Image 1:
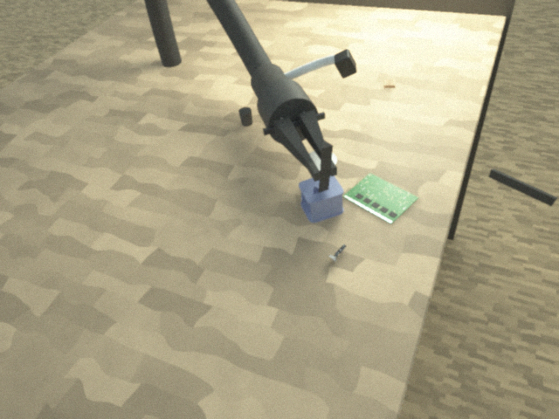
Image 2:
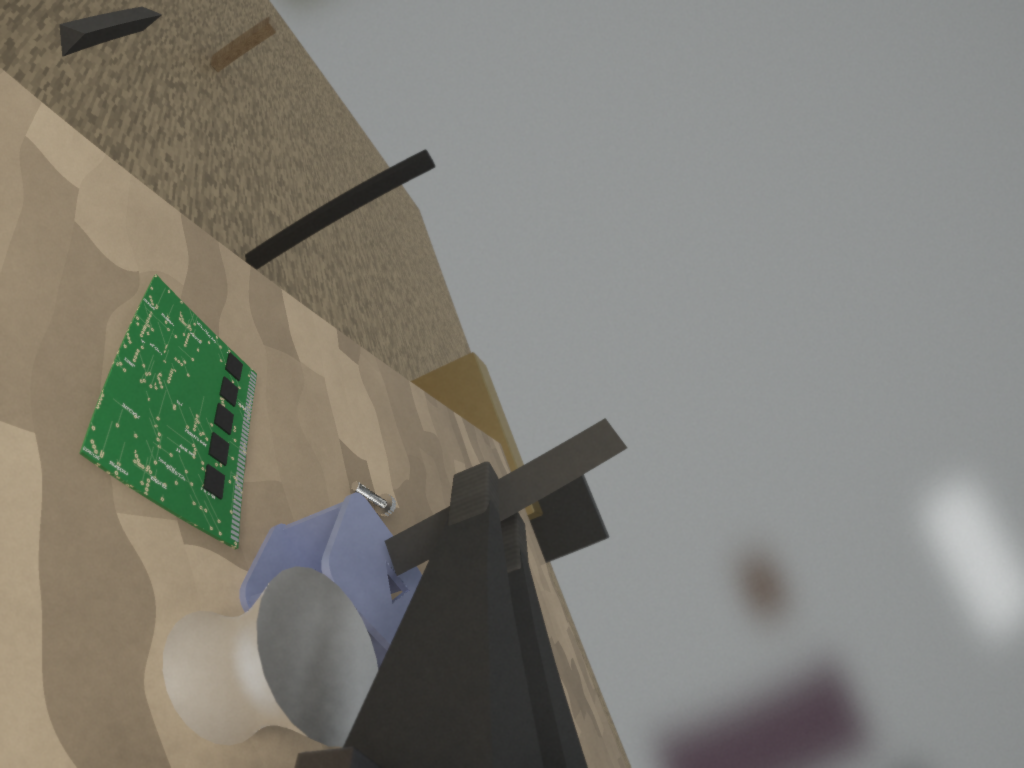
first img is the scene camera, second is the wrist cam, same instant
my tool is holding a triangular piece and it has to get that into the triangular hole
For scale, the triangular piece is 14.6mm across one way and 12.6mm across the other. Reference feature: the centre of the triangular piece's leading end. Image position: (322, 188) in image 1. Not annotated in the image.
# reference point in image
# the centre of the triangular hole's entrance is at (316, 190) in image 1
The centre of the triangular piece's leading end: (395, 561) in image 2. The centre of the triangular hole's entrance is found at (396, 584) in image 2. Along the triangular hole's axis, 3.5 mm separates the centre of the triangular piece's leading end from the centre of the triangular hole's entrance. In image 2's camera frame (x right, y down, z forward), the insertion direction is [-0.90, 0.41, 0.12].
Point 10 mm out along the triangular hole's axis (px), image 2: (420, 576)
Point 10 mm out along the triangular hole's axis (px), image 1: (316, 185)
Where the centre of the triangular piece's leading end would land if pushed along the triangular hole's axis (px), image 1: (322, 190)
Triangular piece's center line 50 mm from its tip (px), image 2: (521, 494)
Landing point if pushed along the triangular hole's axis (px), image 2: (387, 564)
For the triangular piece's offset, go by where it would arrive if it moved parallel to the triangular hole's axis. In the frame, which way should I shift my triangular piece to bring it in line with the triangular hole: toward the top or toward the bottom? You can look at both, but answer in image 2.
bottom
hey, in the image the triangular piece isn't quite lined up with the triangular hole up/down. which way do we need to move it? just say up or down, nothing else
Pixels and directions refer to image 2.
down
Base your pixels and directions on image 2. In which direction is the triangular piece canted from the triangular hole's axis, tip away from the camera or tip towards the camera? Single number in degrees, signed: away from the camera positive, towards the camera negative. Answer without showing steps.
-9
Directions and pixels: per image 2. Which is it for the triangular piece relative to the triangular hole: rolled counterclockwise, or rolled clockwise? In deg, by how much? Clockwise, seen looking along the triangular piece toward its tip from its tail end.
Clockwise, 1°
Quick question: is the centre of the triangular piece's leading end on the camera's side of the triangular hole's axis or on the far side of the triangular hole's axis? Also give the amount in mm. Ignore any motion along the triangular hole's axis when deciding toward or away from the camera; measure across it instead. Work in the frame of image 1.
Camera's side, 1.4 mm
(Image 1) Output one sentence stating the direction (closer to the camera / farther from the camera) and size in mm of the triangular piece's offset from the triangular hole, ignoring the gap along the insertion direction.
The triangular piece is 1.4 mm closer to the camera.
